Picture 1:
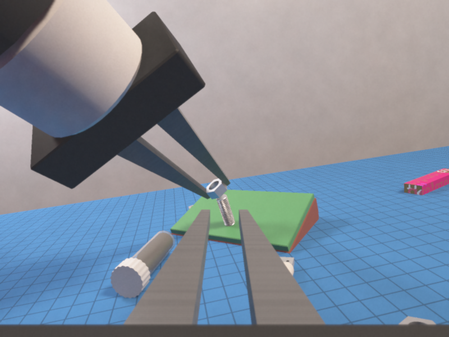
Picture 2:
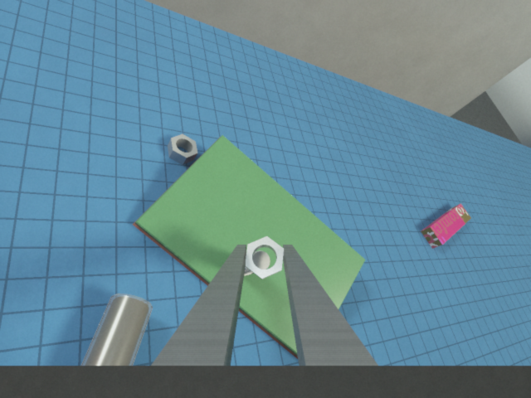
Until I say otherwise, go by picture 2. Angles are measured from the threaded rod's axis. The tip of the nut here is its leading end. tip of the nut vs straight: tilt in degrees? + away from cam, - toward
+19.4°
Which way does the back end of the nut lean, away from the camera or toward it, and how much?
Toward the camera, 19.4 degrees.
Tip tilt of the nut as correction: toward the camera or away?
As correction, the tip should be tilted 19.4° toward the camera.
